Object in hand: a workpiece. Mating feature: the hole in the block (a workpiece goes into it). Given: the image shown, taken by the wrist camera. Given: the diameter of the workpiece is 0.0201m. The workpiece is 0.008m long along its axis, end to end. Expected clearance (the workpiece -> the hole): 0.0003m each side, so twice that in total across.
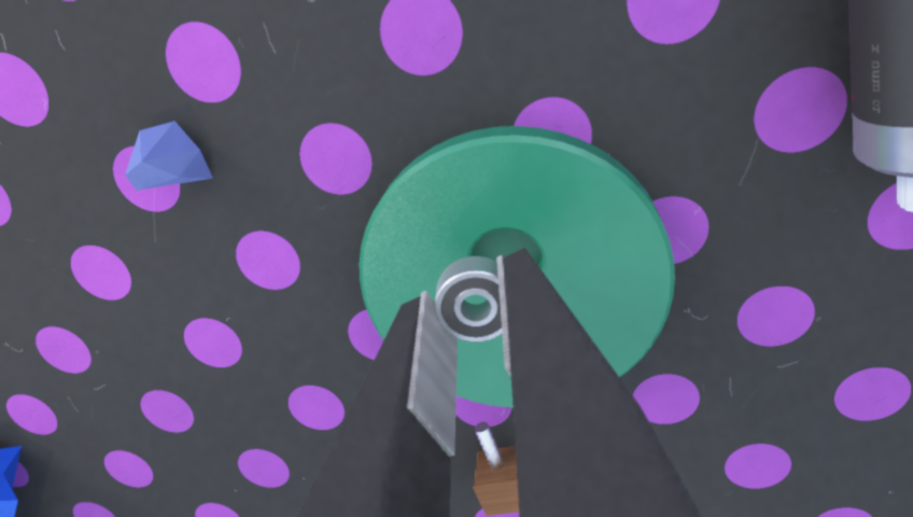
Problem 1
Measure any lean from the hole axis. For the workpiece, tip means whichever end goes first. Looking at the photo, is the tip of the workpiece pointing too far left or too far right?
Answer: It's pointing too far left.
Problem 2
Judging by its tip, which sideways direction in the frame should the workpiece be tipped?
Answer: Right
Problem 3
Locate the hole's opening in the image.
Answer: (506,263)
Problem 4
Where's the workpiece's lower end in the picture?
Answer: (475,291)
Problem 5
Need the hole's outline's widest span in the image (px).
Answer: 73 px
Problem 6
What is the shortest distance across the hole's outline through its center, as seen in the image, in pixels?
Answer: 64 px
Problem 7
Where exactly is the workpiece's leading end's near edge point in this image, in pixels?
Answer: (480,256)
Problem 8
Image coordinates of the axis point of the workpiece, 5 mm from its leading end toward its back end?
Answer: (475,301)
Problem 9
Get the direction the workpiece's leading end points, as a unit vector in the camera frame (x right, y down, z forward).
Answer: [0.03, -0.44, 0.90]
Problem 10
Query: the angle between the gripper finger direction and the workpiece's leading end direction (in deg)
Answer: 6 degrees
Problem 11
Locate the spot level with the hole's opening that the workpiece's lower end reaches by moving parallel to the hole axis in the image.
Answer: (481,259)
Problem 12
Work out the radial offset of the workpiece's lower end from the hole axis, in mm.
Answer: 6.9 mm
